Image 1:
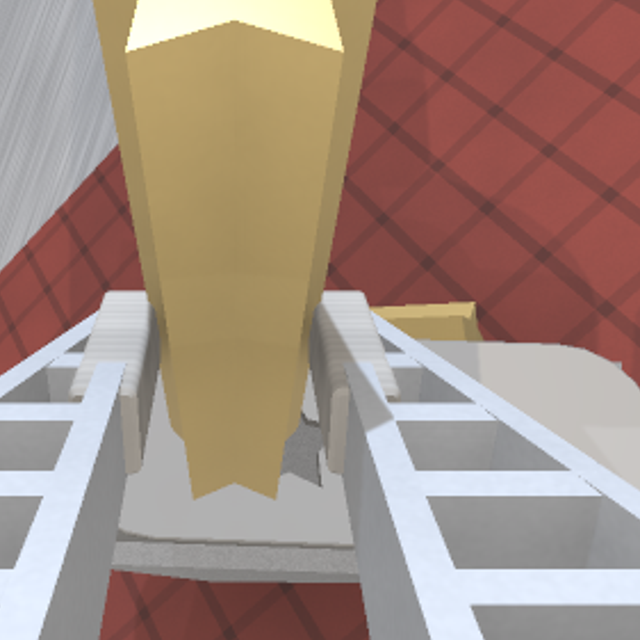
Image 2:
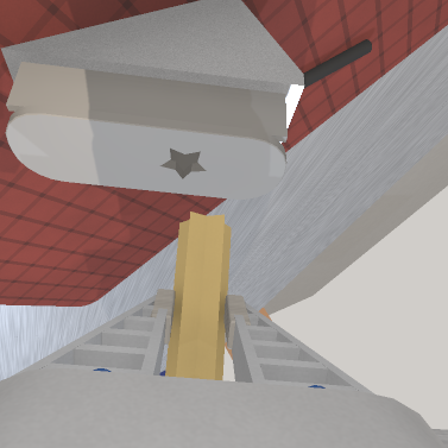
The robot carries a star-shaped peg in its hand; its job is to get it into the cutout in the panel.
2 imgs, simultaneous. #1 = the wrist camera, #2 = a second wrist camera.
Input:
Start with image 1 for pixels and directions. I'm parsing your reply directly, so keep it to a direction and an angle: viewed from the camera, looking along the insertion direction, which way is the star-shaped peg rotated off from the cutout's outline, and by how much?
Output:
counterclockwise 2°

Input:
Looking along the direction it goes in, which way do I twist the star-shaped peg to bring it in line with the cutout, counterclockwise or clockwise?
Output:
Twist it 2° clockwise.

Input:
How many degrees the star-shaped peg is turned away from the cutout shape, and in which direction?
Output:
2° counterclockwise

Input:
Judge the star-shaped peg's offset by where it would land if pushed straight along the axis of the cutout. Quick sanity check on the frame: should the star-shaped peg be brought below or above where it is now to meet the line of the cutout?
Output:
Above

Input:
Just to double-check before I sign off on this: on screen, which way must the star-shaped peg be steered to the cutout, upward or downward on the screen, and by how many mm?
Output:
Upward, 8 mm

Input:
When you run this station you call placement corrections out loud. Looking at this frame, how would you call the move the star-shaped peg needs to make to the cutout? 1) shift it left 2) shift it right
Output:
2

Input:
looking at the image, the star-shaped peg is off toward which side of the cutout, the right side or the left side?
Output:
the left side

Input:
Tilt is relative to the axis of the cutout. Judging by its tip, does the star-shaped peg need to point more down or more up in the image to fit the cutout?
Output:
up
